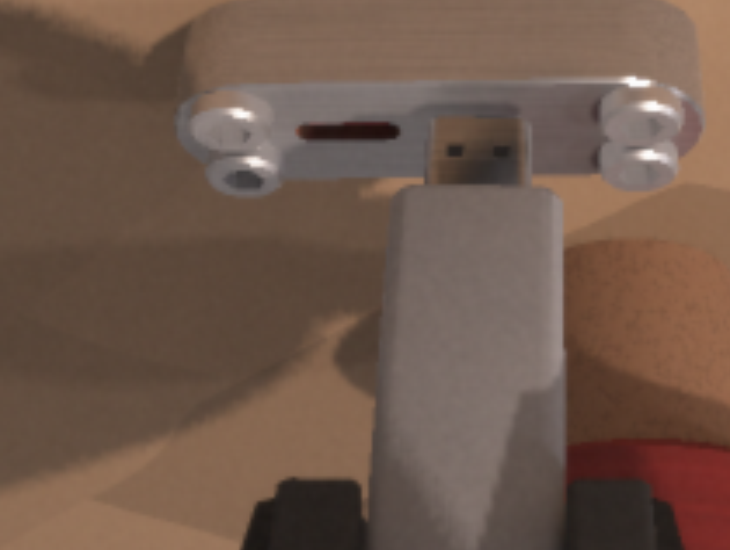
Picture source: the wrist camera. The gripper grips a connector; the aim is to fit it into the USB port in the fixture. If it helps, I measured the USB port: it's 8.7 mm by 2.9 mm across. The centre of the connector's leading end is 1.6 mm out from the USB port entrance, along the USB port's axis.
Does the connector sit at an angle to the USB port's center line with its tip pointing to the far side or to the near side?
Far side

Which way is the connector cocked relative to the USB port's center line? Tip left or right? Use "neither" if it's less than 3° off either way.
neither

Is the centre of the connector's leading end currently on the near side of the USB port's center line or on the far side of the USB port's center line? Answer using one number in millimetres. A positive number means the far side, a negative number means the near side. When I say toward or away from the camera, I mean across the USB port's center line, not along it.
-4.9

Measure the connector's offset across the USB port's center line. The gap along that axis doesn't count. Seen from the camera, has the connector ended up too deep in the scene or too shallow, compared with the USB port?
Too shallow

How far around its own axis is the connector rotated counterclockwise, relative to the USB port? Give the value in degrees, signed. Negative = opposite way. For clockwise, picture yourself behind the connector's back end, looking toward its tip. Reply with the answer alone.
-1.9

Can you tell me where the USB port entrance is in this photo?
(348, 131)

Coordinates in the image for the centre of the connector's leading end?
(479, 123)

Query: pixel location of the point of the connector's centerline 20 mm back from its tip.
(471, 365)

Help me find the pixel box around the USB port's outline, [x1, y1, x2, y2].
[295, 122, 400, 141]

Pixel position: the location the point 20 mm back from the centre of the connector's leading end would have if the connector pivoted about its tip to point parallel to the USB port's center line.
(474, 370)

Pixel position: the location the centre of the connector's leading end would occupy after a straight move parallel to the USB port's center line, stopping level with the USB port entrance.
(479, 105)
